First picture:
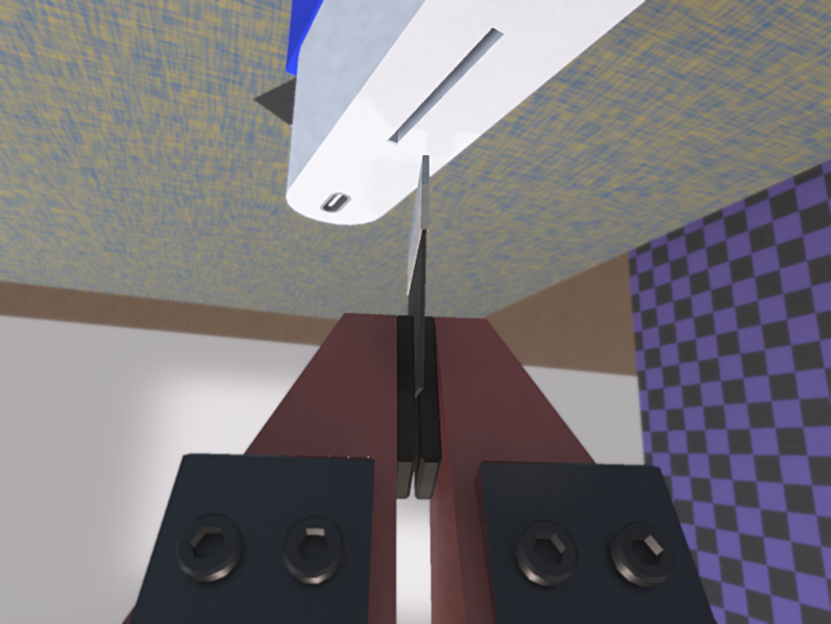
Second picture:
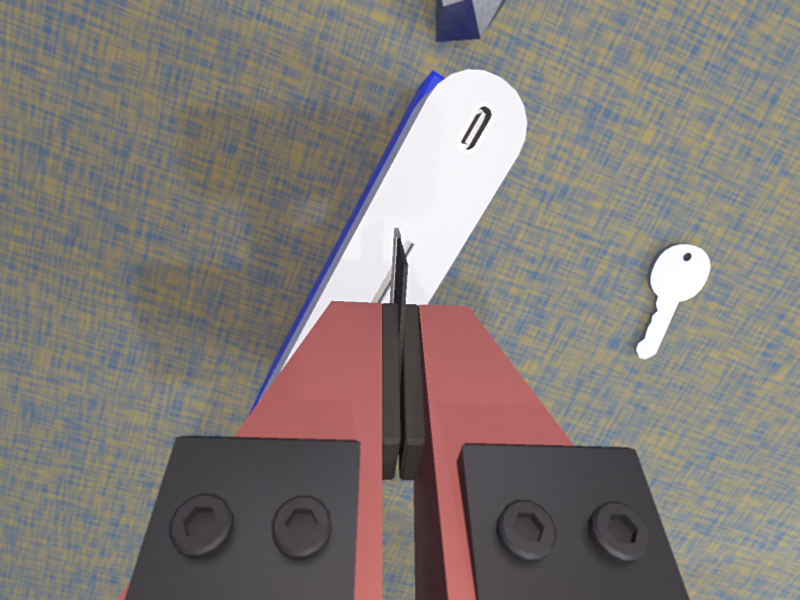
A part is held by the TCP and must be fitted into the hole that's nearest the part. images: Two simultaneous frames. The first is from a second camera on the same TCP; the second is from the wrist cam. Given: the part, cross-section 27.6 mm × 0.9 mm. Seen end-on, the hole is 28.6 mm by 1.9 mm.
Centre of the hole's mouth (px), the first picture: (437, 96)
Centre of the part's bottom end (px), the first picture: (417, 205)
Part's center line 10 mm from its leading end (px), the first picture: (415, 268)
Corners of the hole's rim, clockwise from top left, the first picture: (492, 29), (504, 35), (397, 144), (387, 141)
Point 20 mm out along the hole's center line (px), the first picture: (435, 220)
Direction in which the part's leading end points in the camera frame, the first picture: [0.03, -0.97, 0.24]
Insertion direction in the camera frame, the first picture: [0.03, -0.97, 0.24]
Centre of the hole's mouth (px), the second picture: (378, 297)
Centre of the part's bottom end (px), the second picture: (392, 299)
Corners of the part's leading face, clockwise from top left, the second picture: (393, 228), (398, 229), (390, 364), (386, 364)
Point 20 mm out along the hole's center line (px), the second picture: (379, 330)
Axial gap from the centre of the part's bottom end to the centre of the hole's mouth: 16 mm
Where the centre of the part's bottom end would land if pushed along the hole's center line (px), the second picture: (389, 278)
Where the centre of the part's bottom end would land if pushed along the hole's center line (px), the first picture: (419, 114)
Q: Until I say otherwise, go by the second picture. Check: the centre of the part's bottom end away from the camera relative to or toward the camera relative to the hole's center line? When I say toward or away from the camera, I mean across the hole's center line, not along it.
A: Toward
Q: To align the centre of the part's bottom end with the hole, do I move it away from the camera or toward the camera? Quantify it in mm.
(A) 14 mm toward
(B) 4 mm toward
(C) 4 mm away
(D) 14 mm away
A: C
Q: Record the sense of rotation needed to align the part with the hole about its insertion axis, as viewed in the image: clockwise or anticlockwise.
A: clockwise
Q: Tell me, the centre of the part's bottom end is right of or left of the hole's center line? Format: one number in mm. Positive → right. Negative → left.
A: +3
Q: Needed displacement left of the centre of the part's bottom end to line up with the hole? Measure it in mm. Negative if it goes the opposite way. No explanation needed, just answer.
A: +3
